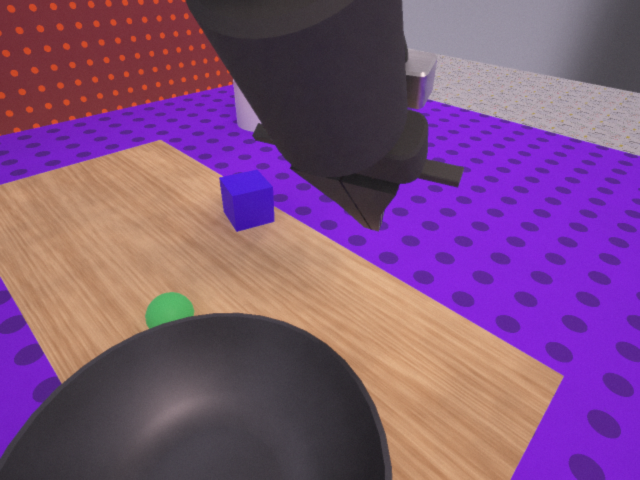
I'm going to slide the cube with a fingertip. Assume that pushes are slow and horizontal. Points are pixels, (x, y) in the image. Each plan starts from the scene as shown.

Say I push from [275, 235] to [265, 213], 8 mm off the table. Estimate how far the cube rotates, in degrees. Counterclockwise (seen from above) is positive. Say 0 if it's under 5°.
17

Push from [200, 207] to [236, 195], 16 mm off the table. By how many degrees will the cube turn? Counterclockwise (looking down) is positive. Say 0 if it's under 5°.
-31

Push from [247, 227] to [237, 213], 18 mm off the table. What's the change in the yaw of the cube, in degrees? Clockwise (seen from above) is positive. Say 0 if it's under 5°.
15
